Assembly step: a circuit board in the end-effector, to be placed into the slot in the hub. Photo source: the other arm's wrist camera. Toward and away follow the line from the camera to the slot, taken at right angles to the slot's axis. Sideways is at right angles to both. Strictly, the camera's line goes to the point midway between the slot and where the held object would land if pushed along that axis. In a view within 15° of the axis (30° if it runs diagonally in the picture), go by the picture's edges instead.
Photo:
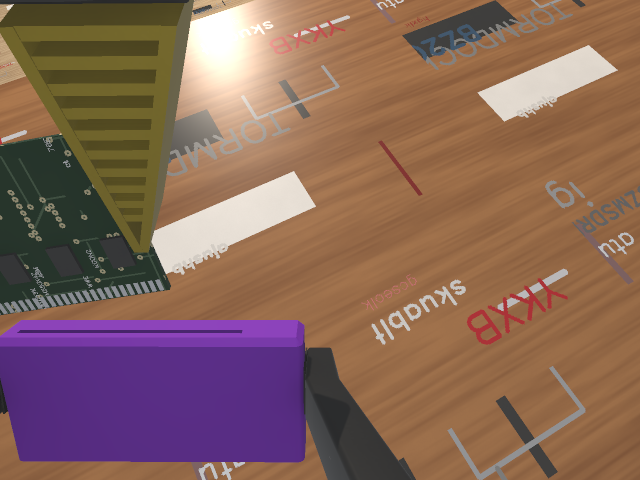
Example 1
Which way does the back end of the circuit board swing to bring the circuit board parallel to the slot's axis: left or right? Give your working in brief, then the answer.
Leading end at (52,306)
20 mm back along its center line: (13,245)
If it were straight, that would be at (39,235)
The difference has a component of 25.7 px left
At about 4.62 px/mm, that's 25.7 / 4.62 = 5.6 mm
Its back end leans asin(5.6 / 20) = 16° that way, so its leading end points right
Answer: right
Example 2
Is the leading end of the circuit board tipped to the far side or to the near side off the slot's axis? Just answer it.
far side
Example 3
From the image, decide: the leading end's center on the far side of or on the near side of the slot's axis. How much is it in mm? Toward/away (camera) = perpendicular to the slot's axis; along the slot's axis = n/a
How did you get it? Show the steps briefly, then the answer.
Leading end at (52,306), slot at (130,331)
Gap along the axis ≈ 13.0 mm
Pushed straight in, it lands at (60,349)
Its miss has a component of 2.4 px to the near side
Scale that way ≈ 1.55 px/mm
Offset = 2.4 / 1.55 = 1.5 mm
Answer: 1.5 mm to the near side
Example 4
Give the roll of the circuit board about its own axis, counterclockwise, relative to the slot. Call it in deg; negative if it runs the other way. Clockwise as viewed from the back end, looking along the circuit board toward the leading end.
0
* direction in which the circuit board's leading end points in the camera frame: [0.17, 0.82, 0.55]
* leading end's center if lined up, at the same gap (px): (124,291)
